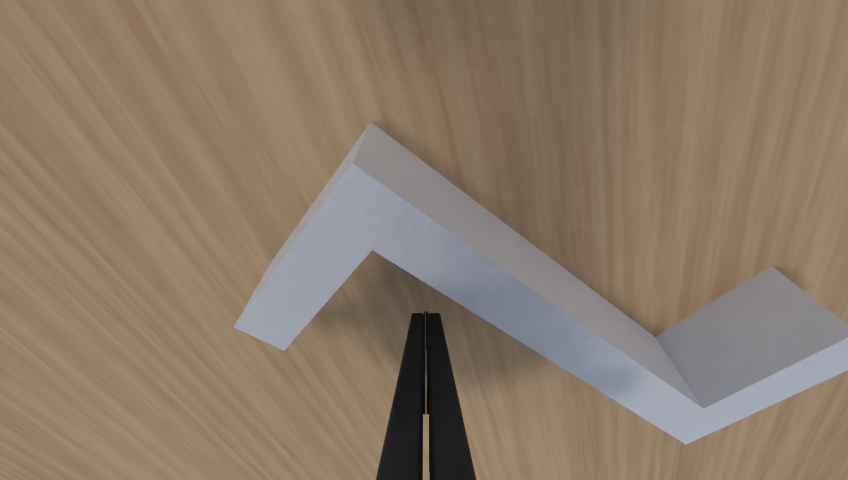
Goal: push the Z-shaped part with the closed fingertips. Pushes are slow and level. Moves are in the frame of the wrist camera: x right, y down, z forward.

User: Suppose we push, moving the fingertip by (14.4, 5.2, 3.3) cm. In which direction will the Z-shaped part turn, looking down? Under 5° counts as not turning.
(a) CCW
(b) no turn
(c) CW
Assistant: b
